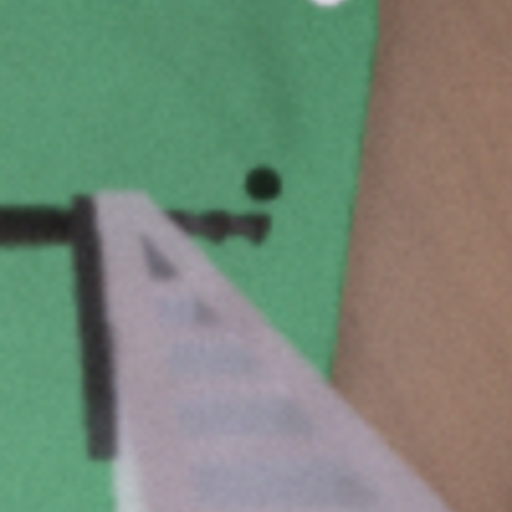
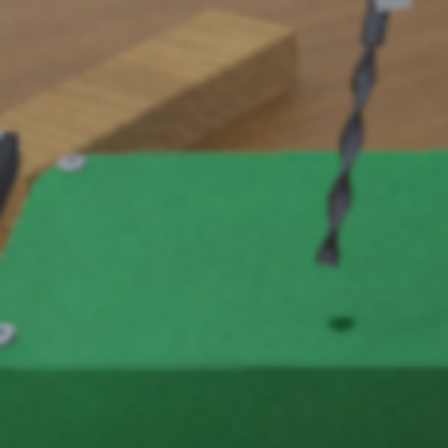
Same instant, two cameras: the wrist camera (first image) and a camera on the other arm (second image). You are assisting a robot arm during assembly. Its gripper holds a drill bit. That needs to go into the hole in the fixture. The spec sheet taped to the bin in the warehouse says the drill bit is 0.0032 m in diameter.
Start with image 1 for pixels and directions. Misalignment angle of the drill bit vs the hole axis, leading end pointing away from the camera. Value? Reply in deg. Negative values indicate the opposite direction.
16
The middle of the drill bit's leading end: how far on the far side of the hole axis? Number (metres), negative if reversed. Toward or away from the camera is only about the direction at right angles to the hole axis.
0.0017
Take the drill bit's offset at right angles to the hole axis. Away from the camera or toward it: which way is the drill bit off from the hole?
away
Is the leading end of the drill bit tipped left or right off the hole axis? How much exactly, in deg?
right, 26°
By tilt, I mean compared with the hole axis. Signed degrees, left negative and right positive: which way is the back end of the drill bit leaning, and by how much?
-26°
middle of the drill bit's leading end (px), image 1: (262, 228)
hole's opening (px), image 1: (263, 185)
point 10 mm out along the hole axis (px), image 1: (261, 214)
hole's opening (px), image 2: (341, 323)
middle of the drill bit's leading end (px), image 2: (326, 265)
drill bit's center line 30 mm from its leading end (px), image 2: (372, 38)
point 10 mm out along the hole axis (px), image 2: (338, 258)
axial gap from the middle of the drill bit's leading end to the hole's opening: 0.0092 m
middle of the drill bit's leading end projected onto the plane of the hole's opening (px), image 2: (329, 324)
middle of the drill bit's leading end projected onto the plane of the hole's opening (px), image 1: (264, 201)
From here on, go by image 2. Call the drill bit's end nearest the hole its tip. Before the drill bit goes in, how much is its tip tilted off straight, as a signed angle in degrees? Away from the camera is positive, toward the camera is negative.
-27°
